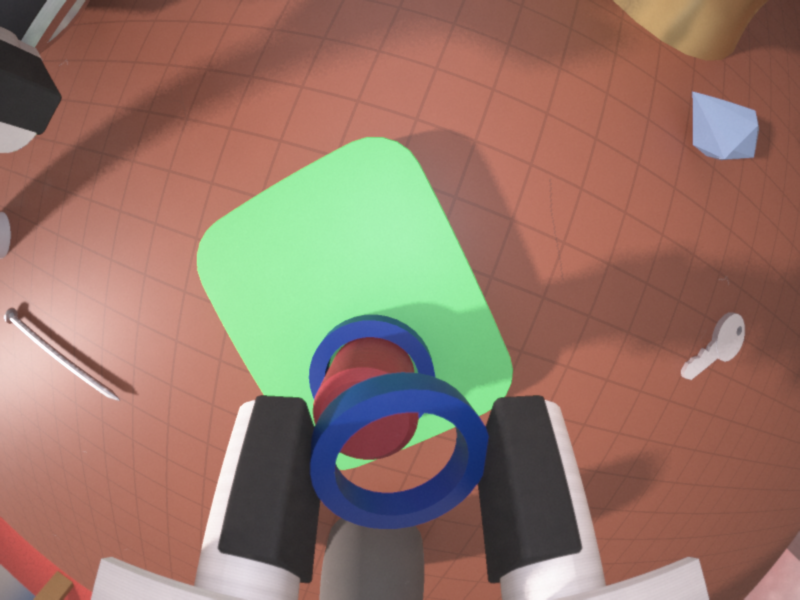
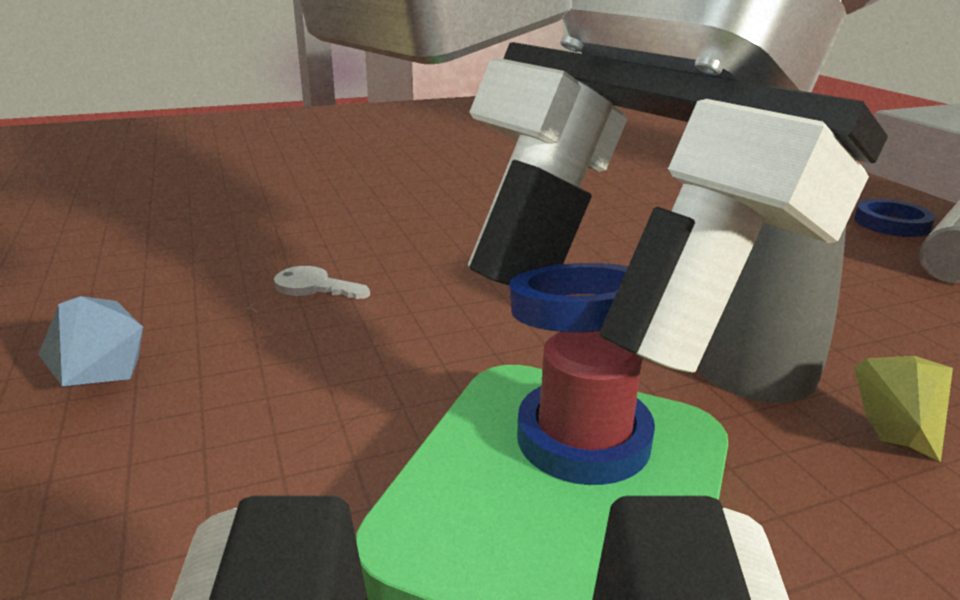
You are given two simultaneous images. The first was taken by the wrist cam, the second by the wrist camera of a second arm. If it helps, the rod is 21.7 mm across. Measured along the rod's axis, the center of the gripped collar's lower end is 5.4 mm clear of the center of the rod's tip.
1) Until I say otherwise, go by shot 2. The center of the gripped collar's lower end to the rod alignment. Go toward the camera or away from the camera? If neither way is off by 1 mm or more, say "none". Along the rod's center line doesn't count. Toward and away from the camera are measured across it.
Toward

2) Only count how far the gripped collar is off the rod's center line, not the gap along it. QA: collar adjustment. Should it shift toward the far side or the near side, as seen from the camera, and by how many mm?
Near side, 6.0 mm

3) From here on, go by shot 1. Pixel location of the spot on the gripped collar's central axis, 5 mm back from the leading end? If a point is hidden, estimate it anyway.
[401, 463]

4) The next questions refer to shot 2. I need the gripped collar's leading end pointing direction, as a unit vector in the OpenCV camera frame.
[0.07, 0.95, 0.29]

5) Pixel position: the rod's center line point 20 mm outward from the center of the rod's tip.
[601, 261]

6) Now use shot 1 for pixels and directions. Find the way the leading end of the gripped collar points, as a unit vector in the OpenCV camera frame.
[-0.19, -0.24, 0.95]

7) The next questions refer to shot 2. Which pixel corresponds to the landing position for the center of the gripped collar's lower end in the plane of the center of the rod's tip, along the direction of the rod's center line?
[579, 329]

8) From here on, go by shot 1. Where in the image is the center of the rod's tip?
[364, 421]

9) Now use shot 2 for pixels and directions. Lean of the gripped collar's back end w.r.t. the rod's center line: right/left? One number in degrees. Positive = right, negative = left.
-7

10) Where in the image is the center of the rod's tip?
[593, 344]

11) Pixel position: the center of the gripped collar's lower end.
[581, 309]

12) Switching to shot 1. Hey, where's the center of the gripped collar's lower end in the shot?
[396, 447]

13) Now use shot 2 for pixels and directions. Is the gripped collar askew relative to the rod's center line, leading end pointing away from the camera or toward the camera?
Toward

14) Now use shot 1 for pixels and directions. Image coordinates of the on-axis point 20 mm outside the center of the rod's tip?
[352, 485]

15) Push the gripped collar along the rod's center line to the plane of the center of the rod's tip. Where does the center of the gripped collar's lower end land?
[396, 432]

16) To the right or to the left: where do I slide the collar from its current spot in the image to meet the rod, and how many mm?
To the left, 6.6 mm

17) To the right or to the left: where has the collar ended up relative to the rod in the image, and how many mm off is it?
To the right, 6.6 mm
